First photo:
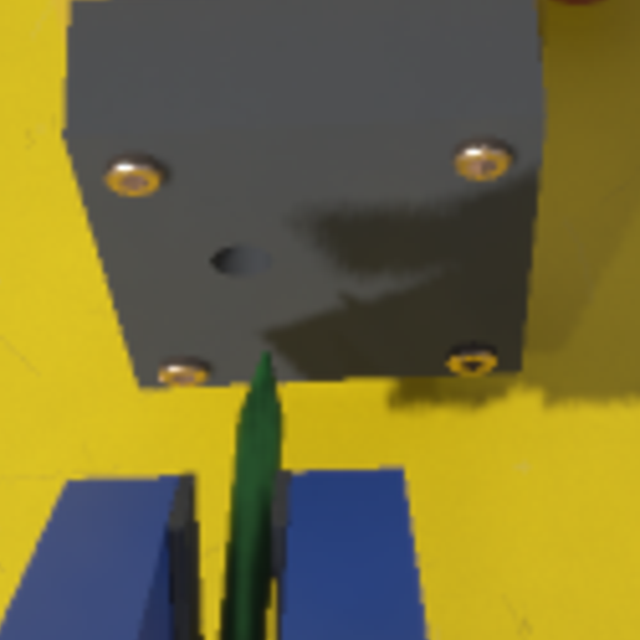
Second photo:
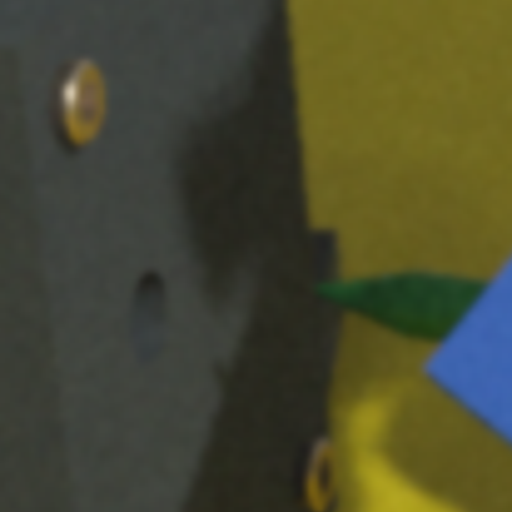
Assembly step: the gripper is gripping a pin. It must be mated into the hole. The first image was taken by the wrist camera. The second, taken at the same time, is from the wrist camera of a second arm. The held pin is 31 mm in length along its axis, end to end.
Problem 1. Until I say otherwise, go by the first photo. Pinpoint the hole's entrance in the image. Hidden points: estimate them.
[242, 261]
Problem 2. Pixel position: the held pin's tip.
[266, 353]
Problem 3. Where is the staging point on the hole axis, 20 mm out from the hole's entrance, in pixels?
[242, 454]
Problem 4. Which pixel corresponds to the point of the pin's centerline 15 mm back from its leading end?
[253, 507]
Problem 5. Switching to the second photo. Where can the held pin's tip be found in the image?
[317, 289]
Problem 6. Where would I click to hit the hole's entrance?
[148, 318]
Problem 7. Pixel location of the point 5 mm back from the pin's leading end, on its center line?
[390, 300]
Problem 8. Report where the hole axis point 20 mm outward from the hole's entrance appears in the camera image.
[448, 341]
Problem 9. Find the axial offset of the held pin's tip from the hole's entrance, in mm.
10.8
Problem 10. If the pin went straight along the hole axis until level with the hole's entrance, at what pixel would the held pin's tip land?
[160, 278]
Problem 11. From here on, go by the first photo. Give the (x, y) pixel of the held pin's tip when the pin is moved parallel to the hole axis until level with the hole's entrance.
[265, 251]
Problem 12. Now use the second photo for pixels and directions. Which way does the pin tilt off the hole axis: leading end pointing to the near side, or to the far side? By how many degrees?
3.7° to the far side
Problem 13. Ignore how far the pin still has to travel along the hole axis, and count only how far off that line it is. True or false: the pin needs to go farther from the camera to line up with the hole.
False
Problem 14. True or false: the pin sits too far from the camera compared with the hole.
True
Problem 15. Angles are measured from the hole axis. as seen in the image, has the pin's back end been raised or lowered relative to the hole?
it's been lowered.
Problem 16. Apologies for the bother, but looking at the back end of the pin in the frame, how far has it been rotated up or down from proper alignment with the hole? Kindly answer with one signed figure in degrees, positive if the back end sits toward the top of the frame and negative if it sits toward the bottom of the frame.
-4.1°
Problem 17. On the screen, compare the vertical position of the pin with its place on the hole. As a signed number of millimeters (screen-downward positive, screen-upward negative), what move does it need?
+2.6 mm
